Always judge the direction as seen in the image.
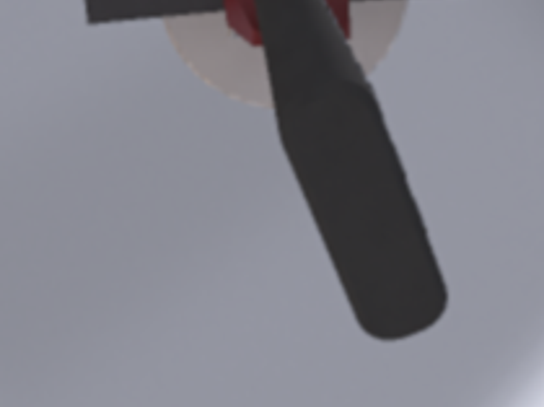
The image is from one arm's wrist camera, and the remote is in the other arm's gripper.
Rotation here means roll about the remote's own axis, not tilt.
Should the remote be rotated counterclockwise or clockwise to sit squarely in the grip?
Clockwise
